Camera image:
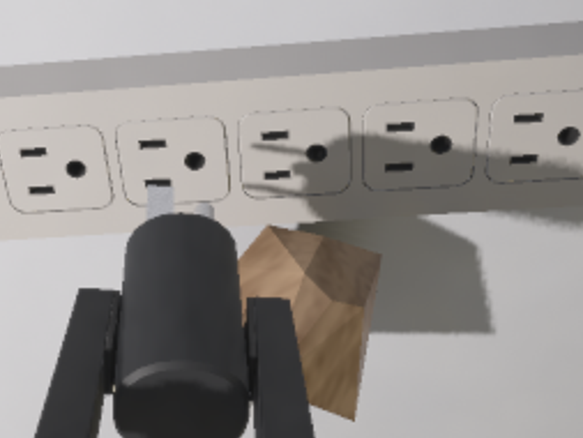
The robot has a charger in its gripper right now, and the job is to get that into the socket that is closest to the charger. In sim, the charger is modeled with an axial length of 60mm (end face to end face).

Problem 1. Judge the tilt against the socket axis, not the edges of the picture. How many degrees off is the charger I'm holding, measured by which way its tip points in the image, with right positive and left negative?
-3°

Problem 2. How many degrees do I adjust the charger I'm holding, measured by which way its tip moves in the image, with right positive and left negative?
3°

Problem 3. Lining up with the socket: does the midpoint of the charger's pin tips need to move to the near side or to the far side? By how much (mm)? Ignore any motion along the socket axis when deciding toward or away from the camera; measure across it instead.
2.3 mm to the far side

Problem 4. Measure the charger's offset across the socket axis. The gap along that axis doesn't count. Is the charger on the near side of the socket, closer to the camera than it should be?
Yes

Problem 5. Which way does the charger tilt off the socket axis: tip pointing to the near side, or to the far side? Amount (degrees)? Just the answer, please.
4° to the near side

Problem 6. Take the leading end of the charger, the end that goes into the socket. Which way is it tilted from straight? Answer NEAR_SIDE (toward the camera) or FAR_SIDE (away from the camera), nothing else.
NEAR_SIDE

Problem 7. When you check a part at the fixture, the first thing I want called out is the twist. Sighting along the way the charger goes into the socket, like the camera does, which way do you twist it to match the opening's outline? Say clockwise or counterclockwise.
counterclockwise

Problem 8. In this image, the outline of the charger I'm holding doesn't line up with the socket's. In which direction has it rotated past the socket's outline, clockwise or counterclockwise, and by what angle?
Clockwise, 8°.

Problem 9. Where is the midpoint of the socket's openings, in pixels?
(173,162)

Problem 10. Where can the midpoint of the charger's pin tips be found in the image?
(180,208)

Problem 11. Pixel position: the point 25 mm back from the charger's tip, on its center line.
(181,280)

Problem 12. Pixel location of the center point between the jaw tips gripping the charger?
(183,315)

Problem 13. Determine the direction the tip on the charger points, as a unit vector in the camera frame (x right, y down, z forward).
[-0.01, -0.53, 0.85]

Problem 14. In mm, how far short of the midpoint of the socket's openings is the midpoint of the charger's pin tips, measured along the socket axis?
24.6 mm

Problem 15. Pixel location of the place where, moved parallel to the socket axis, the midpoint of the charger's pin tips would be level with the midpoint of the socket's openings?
(184,156)

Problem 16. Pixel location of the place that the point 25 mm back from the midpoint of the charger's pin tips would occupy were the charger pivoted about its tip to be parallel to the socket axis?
(176,274)
